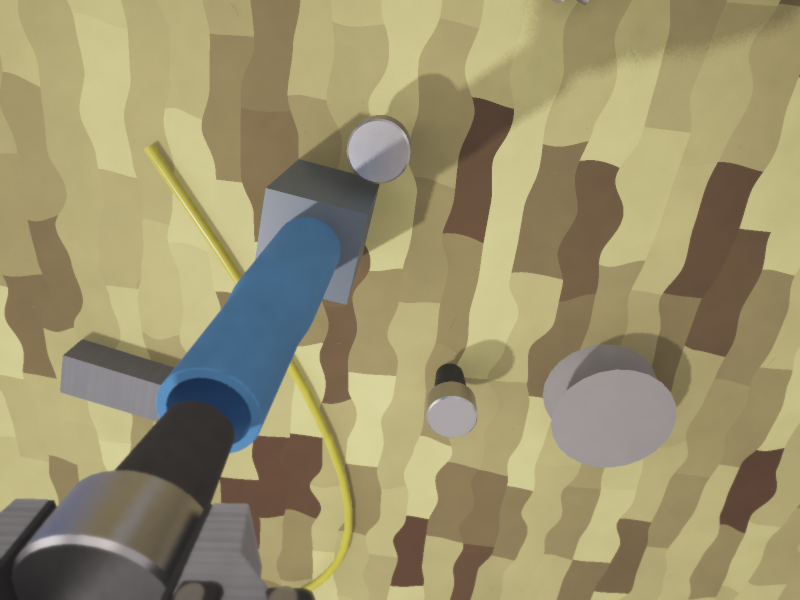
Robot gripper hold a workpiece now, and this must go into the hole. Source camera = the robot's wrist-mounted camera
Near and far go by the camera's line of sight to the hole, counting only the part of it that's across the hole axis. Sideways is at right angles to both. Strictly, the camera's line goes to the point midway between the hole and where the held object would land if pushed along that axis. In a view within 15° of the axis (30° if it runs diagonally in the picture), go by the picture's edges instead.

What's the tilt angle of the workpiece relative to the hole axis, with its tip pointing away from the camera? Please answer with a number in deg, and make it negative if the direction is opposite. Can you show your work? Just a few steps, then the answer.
If it were straight, the workpiece would be seen about 45° from end-on
It's seen about 45° from end-on
Its rear end leans 45 - 45 = 0°
=> 0
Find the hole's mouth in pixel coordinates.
(208, 413)
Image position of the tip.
(198, 430)
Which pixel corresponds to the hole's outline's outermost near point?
(226, 384)
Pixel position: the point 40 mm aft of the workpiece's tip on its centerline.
(115, 568)
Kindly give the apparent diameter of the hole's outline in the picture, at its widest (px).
88 px
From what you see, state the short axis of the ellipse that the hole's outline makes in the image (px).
66 px
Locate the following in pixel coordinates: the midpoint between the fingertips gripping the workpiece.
(141, 533)
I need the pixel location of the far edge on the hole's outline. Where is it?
(192, 441)
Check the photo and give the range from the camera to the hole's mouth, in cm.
15.7 cm
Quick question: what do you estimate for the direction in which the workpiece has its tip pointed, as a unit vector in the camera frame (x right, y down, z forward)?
[0.06, -0.42, 0.90]
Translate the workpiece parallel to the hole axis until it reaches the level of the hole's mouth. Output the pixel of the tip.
(208, 413)
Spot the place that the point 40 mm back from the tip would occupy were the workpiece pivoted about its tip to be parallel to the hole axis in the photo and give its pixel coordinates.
(115, 568)
